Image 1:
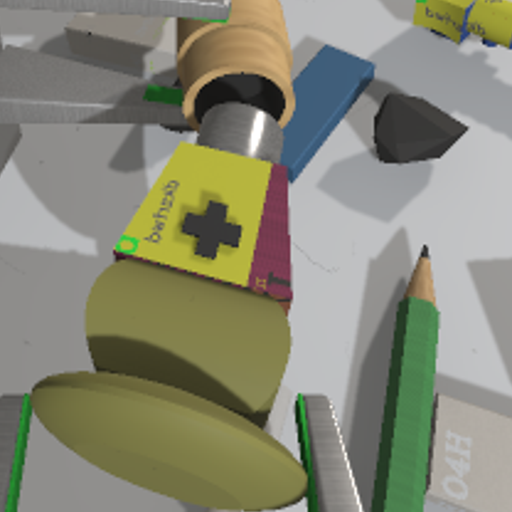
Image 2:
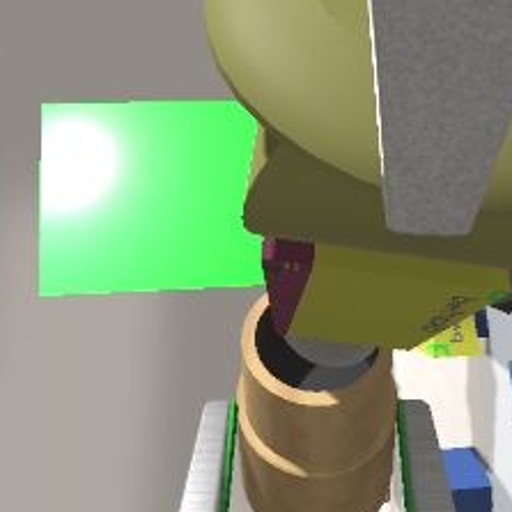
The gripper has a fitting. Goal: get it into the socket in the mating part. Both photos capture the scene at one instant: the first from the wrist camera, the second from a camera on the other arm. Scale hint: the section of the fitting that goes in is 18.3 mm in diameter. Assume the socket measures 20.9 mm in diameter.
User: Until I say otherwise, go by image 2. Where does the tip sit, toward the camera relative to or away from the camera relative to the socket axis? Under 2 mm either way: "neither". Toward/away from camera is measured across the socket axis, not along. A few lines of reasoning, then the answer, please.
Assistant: Image 2: tip at (330, 310), socket at (317, 333)
Image 1: tip at (243, 127), socket at (239, 106)
Let g be the gap along the axis, d the offset away from image 2's camera, and s the offset to the right in image 2
s ≈ 2.0 mm
In image 2 it looks 3.4 mm out along the axis: 0.66 g + 0.76 d - 0.01 s = 3.4
In image 1 it looks 0.4 mm across the axis (right is positive): 0.99 d - 0.14 s = 0.4
Solving: g = 4.4 mm, d = 0.7 mm
Final answer: neither
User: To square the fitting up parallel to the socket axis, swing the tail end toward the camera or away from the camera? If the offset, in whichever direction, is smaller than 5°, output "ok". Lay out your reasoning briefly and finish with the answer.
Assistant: If it were straight, the fitting would be seen about 43° from end-on
It's seen about 28° from end-on
Its tail end leans 43 - 28 = 15° toward the camera, so its tip points away from the camera
Final answer: Away
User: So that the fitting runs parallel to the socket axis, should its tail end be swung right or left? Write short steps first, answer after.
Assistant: Tip at (330, 310)
30 mm back along its center line: (367, 203)
If it were straight, that would be at (333, 157)
The difference has a component of 33.1 px right
At about 7.19 px/mm, that's 33.1 / 7.19 = 4.6 mm
Its tail end leans asin(4.6 / 30) = 9° that way, so its tip points left
Final answer: Left
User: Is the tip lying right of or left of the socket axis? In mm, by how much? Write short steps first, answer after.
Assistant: Tip at (330, 310), socket at (317, 333)
Gap along the axis ≈ 4.4 mm
Pushed straight in, it lands at (329, 330)
Its miss has a component of 11.9 px right
Scale that way ≈ 6.02 px/mm
Offset = 11.9 / 6.02 = 2.0 mm
Final answer: Right, 2.0 mm
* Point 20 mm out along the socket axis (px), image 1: (247, 178)
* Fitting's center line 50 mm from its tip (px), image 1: (183, 366)
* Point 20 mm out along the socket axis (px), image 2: (318, 238)
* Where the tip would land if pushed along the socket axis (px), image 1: (241, 113)
